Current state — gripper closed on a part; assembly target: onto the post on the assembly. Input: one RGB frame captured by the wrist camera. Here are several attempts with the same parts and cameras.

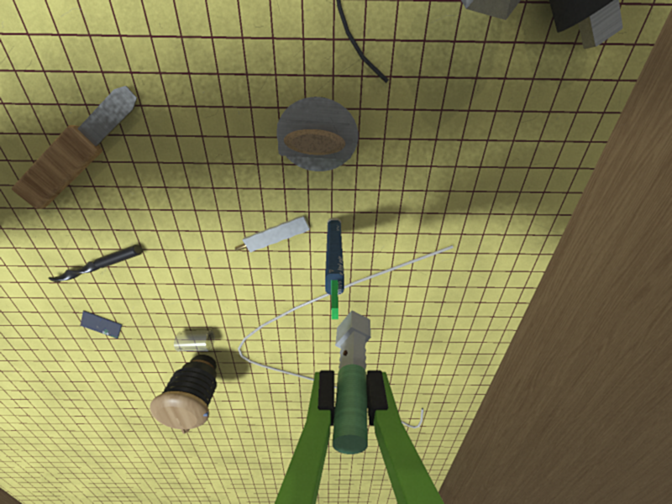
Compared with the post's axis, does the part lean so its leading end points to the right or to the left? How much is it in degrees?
Right, 5°

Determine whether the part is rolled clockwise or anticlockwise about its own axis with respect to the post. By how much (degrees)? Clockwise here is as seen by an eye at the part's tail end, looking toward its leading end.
Clockwise, 30°

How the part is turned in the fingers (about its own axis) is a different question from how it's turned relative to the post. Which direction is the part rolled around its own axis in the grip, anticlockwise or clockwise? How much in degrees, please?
Clockwise, 30°

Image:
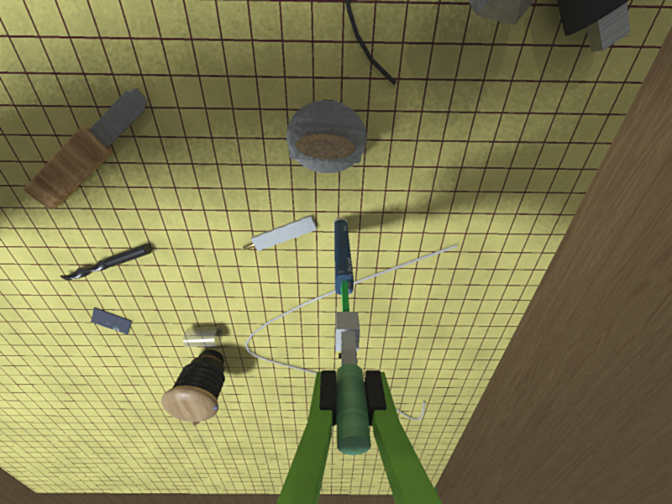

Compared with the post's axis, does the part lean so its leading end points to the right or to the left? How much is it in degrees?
0°

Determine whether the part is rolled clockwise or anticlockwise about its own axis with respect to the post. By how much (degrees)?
0°

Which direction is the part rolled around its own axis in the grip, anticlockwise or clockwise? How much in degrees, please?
0°

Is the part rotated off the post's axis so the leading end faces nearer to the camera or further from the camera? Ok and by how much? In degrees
0°

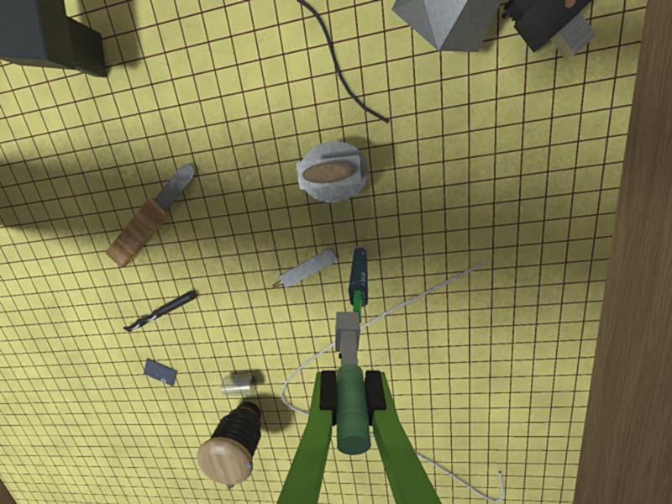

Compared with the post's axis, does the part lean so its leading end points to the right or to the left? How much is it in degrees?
Left, 7°

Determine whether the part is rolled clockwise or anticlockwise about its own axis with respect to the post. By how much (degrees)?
Clockwise, 12°

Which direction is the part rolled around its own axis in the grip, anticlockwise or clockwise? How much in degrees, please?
Clockwise, 2°

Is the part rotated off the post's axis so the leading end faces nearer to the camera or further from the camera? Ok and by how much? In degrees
Nearer, 14°

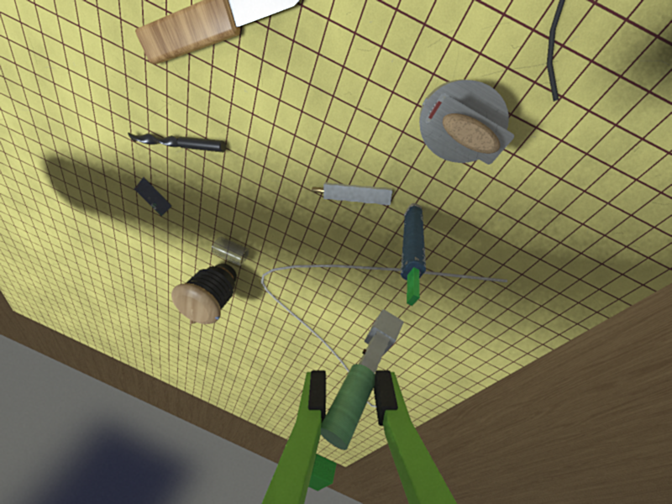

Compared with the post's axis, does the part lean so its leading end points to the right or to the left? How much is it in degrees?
Right, 15°

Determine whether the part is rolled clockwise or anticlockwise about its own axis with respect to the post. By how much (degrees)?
Anticlockwise, 6°

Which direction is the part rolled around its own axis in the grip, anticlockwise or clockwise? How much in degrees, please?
Clockwise, 14°

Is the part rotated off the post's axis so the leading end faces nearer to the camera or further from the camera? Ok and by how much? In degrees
Nearer, 2°

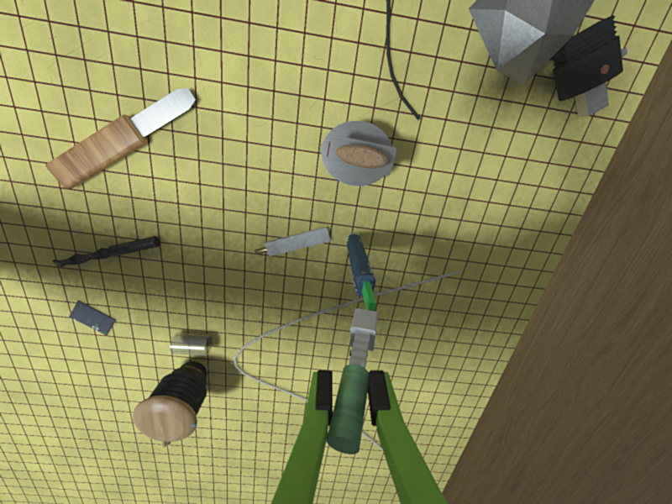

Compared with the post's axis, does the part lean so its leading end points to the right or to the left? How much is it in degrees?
Right, 18°

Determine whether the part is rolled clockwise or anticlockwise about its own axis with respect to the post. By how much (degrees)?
Anticlockwise, 7°

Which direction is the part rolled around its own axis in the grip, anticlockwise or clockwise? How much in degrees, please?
Anticlockwise, 2°

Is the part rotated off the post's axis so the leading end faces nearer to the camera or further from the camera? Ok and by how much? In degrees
Nearer, 9°

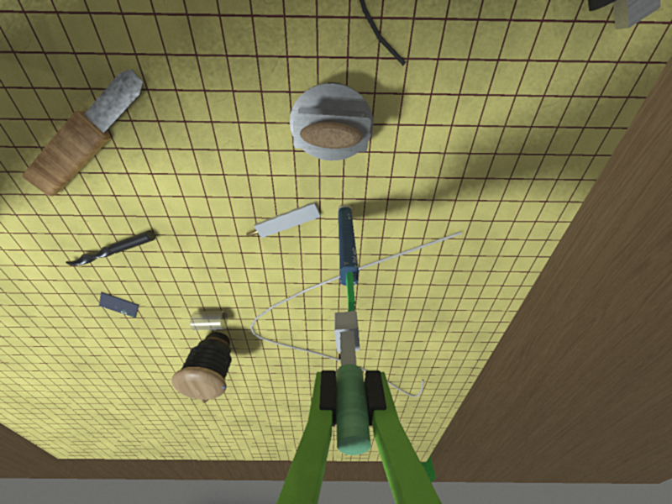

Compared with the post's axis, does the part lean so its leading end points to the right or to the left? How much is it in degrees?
Left, 1°

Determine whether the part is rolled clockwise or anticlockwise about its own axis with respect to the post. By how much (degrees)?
Anticlockwise, 5°

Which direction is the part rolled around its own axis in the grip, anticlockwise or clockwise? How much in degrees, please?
Anticlockwise, 5°

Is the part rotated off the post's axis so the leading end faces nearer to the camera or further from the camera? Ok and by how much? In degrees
Further, 5°

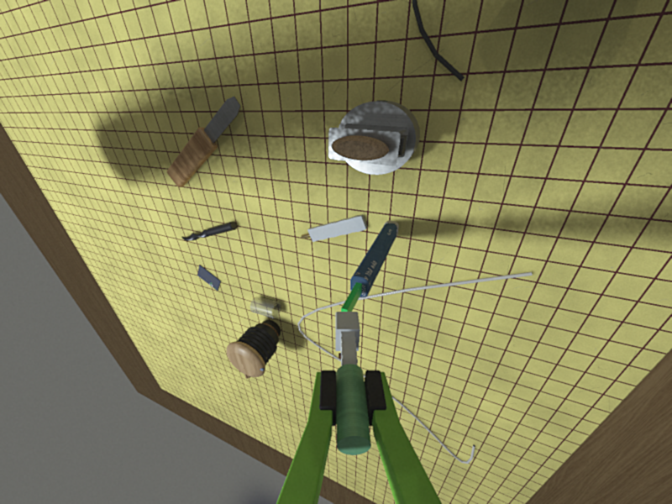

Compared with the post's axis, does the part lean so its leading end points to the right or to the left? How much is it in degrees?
Left, 22°

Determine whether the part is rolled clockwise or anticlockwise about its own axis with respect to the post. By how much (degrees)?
Clockwise, 2°

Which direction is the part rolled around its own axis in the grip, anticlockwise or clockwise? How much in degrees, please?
0°

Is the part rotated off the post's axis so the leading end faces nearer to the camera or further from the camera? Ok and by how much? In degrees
Further, 9°

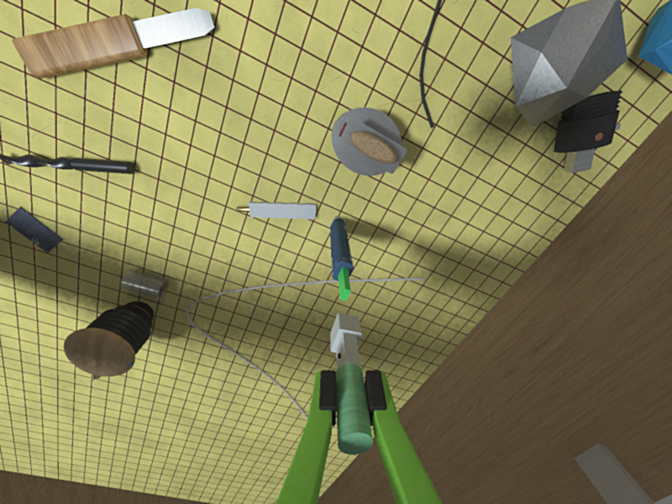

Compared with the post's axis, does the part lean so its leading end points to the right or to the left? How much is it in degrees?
0°

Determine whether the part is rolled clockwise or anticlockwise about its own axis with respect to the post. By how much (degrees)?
Anticlockwise, 9°

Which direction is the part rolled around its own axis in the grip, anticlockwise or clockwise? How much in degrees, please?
Clockwise, 15°

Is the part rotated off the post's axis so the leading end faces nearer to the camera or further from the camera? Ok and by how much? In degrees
0°
